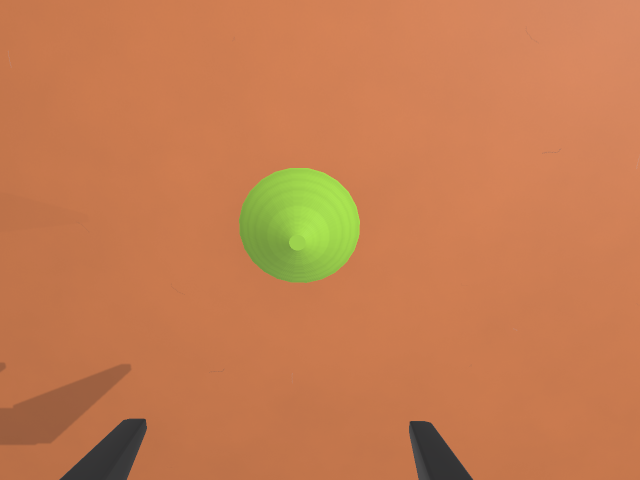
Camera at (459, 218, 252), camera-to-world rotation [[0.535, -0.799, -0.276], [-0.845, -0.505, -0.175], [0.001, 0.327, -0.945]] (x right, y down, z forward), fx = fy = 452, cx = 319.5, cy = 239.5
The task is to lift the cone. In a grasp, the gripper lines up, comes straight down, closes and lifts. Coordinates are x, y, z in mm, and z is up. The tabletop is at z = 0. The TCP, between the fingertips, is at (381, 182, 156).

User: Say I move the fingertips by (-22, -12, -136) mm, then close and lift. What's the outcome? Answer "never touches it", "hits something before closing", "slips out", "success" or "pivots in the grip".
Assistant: never touches it

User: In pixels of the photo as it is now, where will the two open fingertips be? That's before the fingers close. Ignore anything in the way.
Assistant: (236, 287) and (358, 288)

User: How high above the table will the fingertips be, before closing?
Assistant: 19 mm

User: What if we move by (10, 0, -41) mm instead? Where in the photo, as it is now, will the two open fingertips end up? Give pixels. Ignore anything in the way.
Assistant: (203, 317) and (404, 319)

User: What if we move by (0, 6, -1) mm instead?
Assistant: (128, 410) and (390, 412)
